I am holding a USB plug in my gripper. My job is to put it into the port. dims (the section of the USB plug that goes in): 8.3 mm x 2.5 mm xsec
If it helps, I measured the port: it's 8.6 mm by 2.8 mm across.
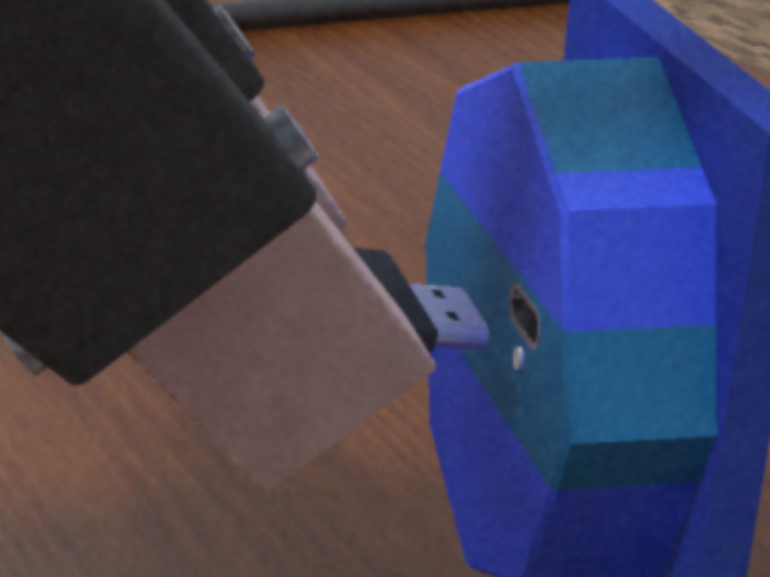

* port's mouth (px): [524, 315]
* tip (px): [472, 318]
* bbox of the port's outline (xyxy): [511, 289, 538, 342]
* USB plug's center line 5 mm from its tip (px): [424, 315]
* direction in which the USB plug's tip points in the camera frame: [0.94, -0.01, 0.35]
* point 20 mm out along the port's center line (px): [311, 326]
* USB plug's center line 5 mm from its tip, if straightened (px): [419, 321]
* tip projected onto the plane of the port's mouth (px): [520, 316]
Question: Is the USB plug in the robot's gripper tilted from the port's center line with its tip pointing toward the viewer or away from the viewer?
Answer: away
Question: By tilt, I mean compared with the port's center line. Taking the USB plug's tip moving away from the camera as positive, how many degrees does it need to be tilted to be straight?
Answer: -14°
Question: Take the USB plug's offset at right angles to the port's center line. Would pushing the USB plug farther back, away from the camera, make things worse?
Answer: Yes
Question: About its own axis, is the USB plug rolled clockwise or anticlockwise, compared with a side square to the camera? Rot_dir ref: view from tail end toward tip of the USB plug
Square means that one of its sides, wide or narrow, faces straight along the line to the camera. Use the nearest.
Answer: clockwise
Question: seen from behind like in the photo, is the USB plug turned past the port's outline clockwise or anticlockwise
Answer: clockwise
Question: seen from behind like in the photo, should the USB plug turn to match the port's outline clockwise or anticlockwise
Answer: anticlockwise
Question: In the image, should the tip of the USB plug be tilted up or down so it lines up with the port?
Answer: up
